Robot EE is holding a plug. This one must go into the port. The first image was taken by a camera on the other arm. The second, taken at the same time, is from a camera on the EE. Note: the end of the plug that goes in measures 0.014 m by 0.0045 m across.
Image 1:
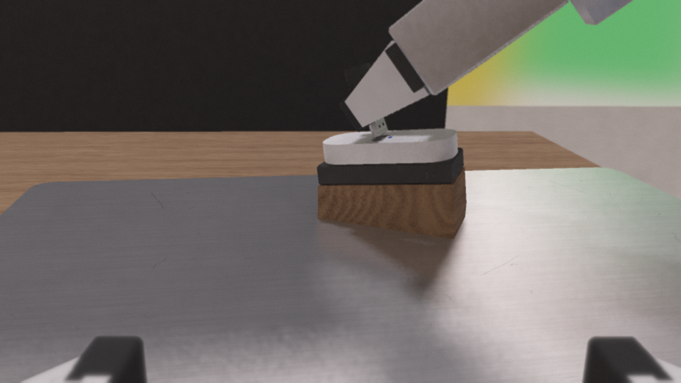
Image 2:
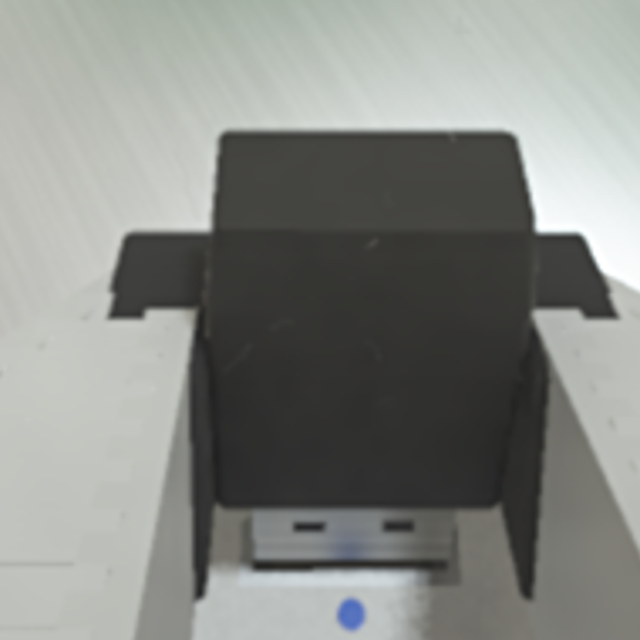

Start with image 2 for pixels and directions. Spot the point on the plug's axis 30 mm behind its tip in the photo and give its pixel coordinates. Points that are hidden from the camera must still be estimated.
x=367, y=243

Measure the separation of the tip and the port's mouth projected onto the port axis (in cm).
0.18 cm

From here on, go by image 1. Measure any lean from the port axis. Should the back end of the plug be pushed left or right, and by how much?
Right, 14°

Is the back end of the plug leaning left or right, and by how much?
Left, 14°

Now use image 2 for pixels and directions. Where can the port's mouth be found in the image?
x=349, y=536

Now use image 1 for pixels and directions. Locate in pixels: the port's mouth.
x=380, y=138

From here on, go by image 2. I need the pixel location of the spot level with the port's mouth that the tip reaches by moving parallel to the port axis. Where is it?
x=349, y=537

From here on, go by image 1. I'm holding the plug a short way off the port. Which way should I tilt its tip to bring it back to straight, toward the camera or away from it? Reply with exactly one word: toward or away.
away

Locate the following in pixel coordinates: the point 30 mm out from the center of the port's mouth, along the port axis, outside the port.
x=374, y=77

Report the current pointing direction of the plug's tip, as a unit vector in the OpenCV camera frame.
[0.33, 0.93, 0.16]

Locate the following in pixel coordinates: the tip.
x=380, y=134

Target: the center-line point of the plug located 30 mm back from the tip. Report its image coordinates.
x=360, y=76

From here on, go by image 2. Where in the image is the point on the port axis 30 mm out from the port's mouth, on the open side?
x=369, y=373

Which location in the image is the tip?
x=350, y=530

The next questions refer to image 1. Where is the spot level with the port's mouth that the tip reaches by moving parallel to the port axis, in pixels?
x=380, y=138

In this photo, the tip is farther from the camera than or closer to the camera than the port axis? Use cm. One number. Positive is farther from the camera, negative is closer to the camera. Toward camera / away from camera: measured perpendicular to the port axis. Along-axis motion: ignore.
0.00
